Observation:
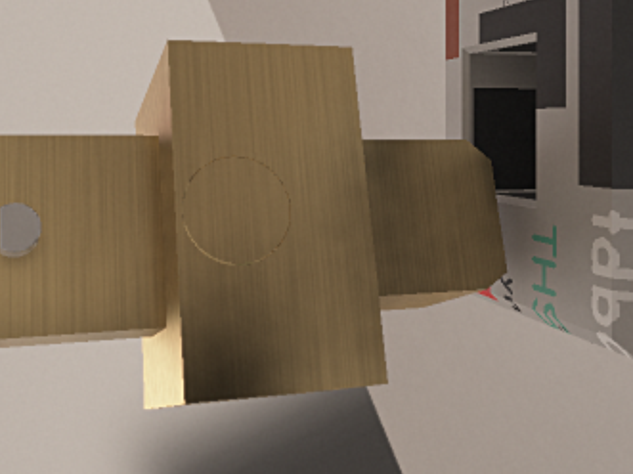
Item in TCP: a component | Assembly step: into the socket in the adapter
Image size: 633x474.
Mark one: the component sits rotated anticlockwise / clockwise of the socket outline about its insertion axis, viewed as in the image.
anticlockwise
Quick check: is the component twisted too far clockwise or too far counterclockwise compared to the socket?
counterclockwise
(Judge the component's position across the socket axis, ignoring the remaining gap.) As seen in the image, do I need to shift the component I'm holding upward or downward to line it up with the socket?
upward
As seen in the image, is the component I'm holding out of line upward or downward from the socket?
downward
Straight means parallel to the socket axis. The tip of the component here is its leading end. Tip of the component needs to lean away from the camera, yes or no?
No
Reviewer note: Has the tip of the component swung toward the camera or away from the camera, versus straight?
The tip has swung 3° away from the camera.
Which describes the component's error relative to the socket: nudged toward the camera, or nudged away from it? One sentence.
It's nudged toward the camera.
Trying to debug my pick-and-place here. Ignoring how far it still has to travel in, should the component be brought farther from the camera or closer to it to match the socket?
Farther
